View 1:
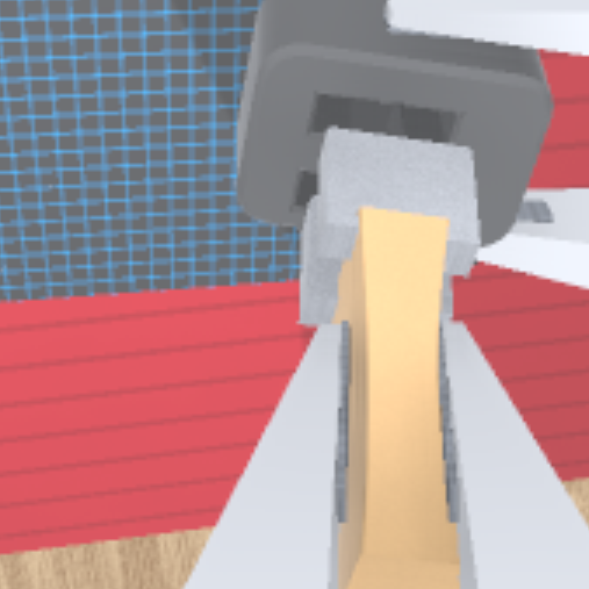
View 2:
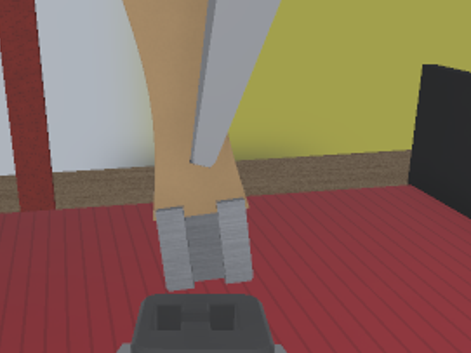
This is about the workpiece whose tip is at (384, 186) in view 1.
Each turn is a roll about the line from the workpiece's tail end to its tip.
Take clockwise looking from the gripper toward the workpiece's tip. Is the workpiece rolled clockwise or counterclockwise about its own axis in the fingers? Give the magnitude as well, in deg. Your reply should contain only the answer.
12.5° clockwise
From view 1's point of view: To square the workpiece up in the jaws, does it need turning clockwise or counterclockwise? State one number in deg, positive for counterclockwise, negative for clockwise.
12.5
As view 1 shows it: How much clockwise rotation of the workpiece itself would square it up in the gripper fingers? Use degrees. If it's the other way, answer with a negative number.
-12.5
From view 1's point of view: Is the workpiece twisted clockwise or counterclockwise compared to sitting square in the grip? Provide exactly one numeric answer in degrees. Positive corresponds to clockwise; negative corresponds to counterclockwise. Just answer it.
12.5
